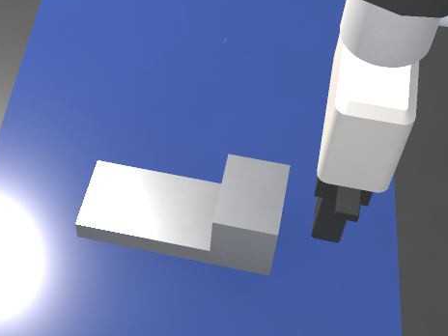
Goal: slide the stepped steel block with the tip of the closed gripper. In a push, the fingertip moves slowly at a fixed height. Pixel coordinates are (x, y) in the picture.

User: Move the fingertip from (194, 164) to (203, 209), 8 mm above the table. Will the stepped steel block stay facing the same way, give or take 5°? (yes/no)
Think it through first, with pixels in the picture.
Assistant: In the picture, it goes mostly down.
The center of mass is at (207, 213). Projected to the push's height, it's at (206, 221).
The push's line passes through the center of mass.
Pushing down, through the center of mass, slides it with almost no turn.
Answer: yes
